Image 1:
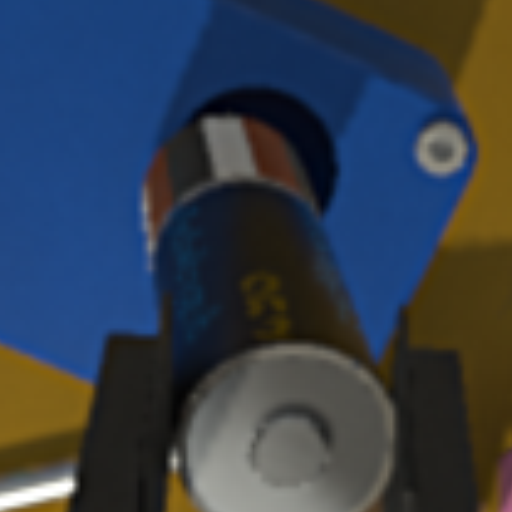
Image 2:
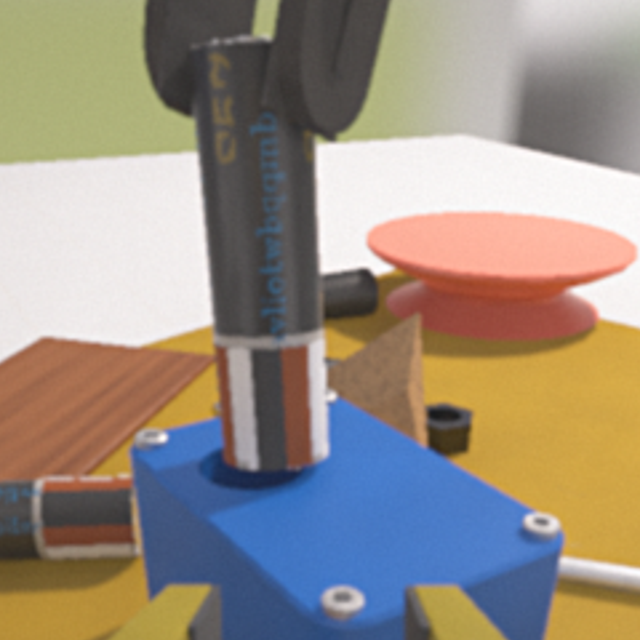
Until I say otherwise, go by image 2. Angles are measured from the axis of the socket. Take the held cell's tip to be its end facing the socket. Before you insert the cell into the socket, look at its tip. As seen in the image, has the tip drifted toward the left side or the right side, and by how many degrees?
The right side, 2 degrees

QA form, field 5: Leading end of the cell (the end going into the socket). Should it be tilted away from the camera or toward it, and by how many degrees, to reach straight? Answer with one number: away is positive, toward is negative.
10°

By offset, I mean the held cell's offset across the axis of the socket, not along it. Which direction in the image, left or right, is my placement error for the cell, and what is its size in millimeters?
Right, 4.8 mm

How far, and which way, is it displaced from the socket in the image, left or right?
4.8 mm right
